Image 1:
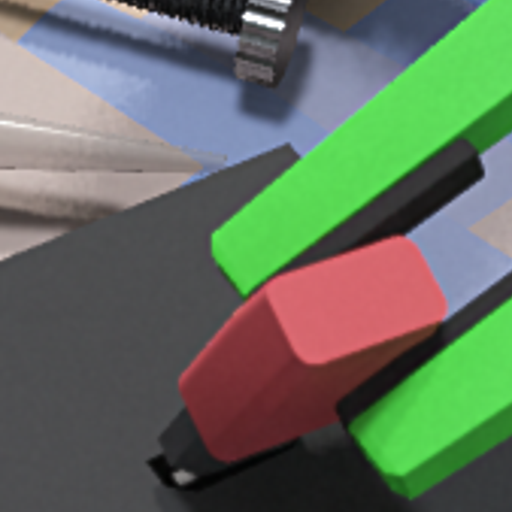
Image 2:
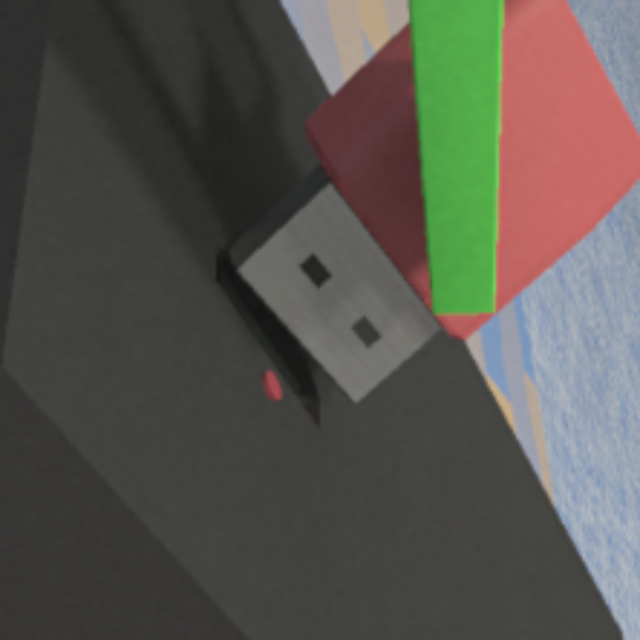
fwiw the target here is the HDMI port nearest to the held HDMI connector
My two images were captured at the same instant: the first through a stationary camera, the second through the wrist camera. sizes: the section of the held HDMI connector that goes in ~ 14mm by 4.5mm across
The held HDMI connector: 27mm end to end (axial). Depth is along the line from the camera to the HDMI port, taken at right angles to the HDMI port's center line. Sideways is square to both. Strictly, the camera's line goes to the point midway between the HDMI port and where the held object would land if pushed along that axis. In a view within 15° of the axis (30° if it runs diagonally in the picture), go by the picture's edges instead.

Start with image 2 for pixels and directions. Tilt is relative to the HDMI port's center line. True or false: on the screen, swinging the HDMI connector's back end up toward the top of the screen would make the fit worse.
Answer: True
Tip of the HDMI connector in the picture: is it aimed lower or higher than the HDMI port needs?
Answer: lower
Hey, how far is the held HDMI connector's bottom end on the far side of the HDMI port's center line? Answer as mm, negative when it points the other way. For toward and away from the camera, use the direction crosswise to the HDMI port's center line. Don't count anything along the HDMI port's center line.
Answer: 0.1
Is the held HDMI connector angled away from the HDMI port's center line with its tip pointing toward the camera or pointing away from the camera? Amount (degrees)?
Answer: 12° toward
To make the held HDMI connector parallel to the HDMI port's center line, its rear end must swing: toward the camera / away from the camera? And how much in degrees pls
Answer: 12° toward
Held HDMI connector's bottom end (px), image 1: (232, 439)
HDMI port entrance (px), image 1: (230, 449)
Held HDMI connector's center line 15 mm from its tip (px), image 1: (299, 364)
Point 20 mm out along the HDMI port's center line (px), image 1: (252, 294)
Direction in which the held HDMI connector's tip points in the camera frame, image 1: [-0.40, 0.61, 0.69]
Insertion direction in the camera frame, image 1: [-0.10, 0.82, 0.57]
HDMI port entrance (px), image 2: (271, 333)
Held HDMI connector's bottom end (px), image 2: (289, 325)
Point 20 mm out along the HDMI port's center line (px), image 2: (520, 231)
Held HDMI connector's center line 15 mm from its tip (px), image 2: (447, 182)
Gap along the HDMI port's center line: 1.5 mm
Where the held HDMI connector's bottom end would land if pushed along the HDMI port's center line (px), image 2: (271, 333)
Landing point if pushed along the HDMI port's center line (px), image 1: (230, 450)
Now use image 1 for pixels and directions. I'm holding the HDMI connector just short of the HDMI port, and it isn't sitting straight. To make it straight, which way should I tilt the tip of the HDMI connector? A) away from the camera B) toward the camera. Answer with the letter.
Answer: B
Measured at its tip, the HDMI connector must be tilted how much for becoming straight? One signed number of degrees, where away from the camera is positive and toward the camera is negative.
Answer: -11°
